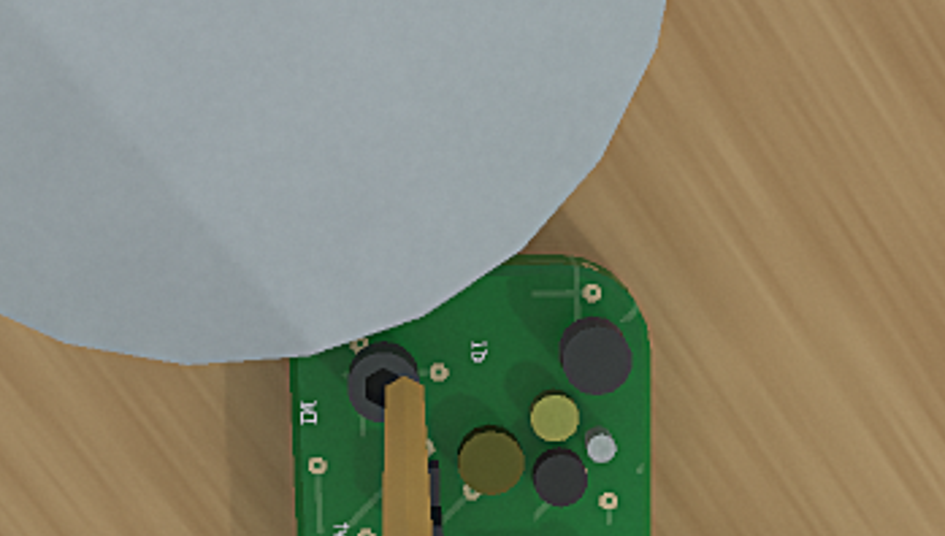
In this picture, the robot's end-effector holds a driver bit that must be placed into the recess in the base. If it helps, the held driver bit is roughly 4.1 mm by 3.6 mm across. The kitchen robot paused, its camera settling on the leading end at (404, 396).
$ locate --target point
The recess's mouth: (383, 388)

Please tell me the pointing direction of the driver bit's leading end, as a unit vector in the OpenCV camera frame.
[-0.09, -0.25, 0.96]

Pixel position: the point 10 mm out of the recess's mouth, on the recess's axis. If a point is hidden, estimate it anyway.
(383, 409)

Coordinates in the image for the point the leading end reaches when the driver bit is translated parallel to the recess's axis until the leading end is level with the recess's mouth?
(403, 341)

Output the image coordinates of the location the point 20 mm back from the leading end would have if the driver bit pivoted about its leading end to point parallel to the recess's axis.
(406, 449)

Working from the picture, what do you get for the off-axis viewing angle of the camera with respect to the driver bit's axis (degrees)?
13

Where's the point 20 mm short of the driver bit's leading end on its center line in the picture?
(405, 449)

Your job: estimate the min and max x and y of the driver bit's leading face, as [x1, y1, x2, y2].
[385, 376, 423, 416]

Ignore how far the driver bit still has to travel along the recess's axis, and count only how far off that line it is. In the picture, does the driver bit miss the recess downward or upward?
It misses upward in the picture.

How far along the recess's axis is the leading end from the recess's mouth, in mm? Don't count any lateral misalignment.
Hard to tell from nearly end-on: roughly 15 to 38 mm. A look from the side would help.

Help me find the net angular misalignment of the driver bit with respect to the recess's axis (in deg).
0
